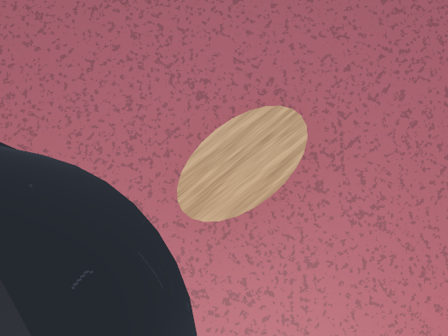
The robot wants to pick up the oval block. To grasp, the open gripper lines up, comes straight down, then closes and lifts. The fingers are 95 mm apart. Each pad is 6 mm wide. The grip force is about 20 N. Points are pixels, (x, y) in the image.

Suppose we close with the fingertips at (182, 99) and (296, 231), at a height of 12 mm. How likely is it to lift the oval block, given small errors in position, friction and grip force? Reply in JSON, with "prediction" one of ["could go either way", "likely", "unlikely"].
{"prediction": "likely"}
